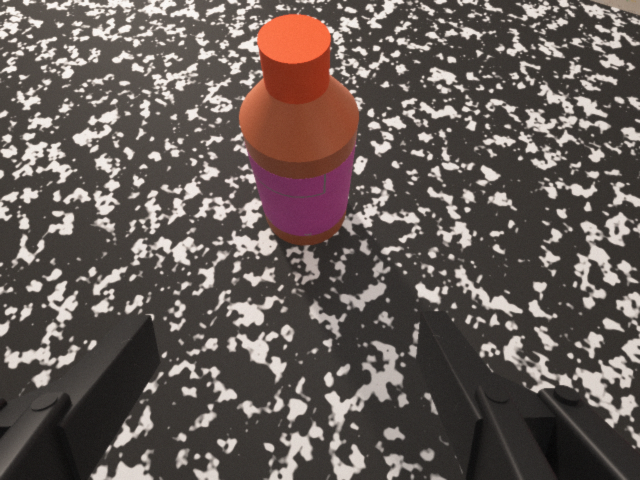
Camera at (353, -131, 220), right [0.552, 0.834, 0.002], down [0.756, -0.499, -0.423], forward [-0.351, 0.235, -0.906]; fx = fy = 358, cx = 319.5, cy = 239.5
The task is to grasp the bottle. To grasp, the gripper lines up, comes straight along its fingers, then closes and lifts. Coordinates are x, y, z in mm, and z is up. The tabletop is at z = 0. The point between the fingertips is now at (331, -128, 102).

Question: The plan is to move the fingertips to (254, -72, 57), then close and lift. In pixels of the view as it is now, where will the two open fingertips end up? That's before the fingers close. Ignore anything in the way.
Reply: (232, 176) and (387, 174)

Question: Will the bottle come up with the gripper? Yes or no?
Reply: Yes
